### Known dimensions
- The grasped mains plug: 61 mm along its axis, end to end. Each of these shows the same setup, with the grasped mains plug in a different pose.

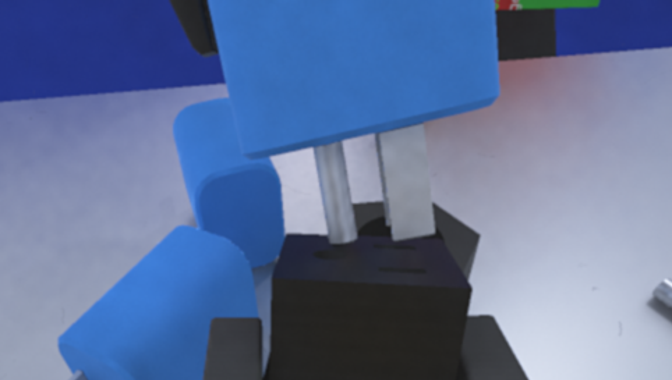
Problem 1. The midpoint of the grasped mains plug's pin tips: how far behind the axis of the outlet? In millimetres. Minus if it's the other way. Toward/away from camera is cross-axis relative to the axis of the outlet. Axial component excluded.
5.8
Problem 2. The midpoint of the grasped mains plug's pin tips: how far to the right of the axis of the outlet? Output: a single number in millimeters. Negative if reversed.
1.7
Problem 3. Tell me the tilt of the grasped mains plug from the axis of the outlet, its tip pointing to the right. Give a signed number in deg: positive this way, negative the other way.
14
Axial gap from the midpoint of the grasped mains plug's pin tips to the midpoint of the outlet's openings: 2.0 mm

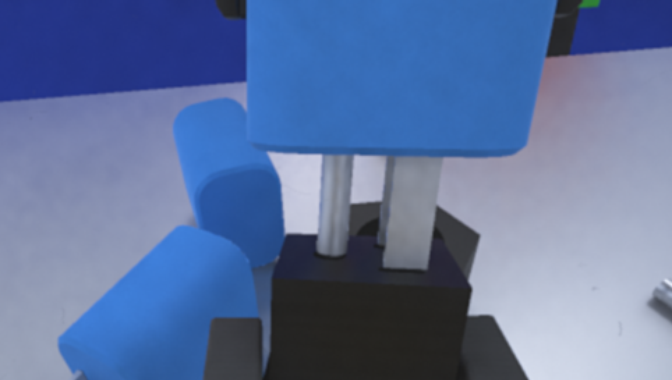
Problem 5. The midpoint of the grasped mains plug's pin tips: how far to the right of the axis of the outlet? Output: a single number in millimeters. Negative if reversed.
0.3
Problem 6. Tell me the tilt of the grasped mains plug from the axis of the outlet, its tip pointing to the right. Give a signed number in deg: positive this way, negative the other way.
0
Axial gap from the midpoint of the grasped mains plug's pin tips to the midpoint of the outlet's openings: 0.2 mm

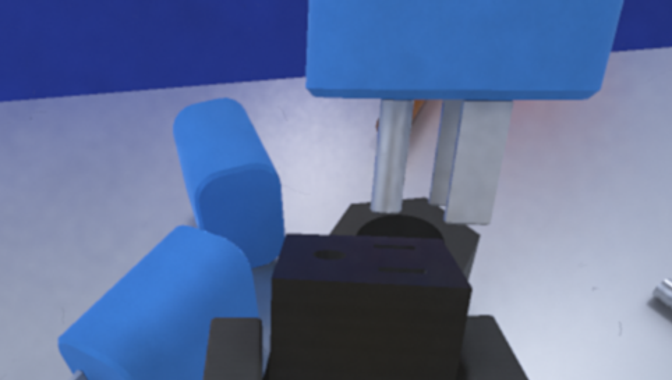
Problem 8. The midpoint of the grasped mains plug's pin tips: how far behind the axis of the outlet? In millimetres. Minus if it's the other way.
2.5
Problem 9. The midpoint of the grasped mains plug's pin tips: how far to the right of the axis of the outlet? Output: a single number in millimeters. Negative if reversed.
8.1
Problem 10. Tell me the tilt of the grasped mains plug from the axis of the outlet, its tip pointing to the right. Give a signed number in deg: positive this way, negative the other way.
0
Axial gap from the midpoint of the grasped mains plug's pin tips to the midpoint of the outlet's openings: 7.0 mm

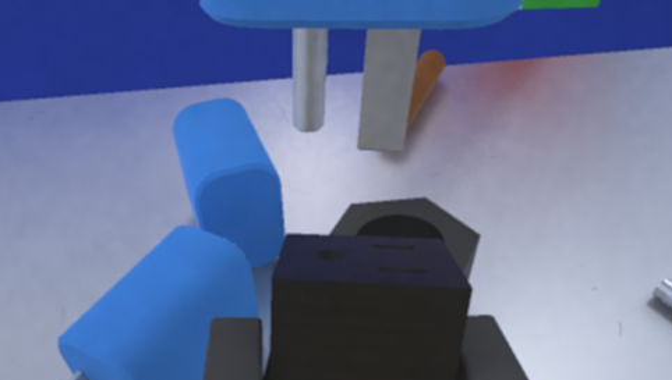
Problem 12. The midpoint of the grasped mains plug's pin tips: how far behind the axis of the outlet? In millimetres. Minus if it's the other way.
1.1
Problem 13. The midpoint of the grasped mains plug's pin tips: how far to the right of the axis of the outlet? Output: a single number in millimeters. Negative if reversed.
-4.6
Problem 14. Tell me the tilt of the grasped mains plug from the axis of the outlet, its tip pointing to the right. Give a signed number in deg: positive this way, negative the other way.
0
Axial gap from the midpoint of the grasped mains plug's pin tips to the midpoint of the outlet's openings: 19.3 mm

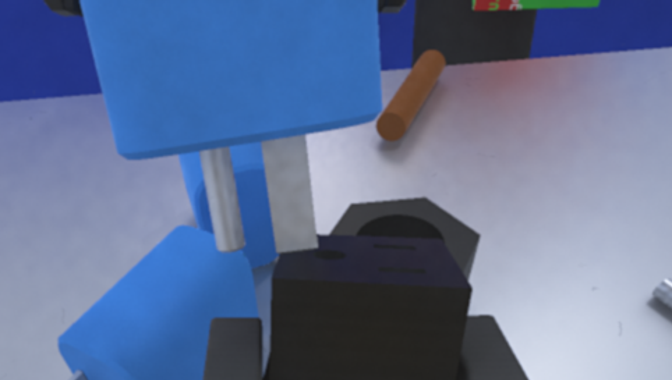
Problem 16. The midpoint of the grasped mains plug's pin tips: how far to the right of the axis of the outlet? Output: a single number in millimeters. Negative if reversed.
-16.2
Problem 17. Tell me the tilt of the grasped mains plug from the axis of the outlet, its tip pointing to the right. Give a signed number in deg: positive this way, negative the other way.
9
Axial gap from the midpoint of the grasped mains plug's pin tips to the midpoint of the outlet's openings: 1.4 mm

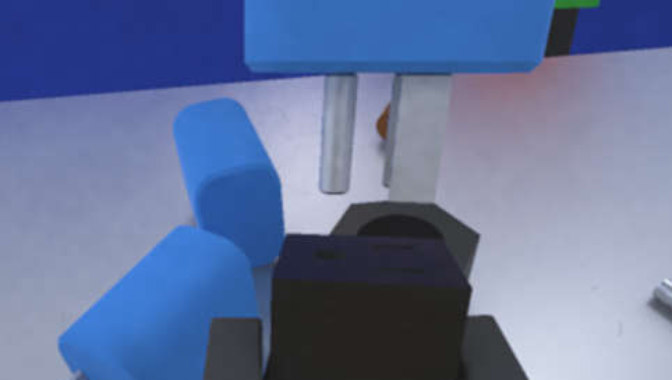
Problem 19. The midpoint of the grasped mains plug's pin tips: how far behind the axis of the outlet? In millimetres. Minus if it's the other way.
0.0
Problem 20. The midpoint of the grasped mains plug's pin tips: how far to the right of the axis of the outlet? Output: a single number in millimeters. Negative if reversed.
0.0
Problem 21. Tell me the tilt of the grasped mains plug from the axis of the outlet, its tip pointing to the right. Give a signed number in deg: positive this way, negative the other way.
0
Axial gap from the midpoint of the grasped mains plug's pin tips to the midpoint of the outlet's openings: 10.0 mm

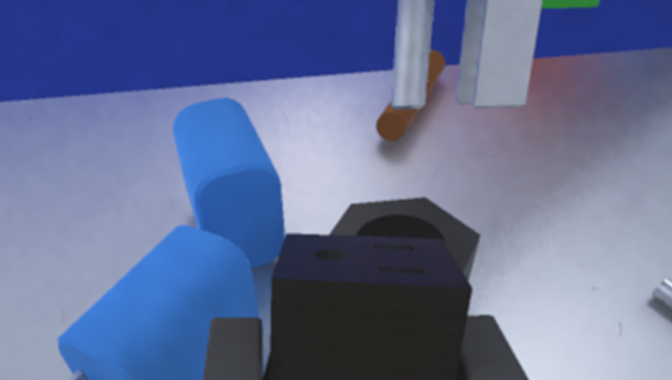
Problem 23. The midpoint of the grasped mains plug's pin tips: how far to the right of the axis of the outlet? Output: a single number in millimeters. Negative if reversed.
9.7
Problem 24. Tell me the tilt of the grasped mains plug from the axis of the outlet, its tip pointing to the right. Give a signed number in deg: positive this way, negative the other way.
2
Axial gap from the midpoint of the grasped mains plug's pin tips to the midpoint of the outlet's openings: 22.5 mm
